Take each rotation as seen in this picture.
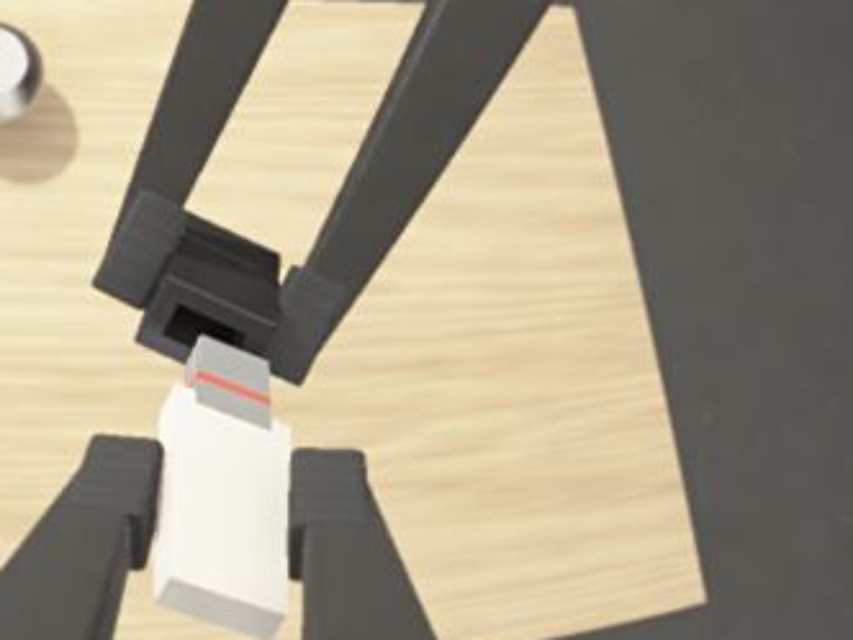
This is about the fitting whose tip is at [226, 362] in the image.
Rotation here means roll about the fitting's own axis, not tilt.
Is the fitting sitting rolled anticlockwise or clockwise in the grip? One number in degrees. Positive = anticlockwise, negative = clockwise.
-22
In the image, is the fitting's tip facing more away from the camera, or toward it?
away
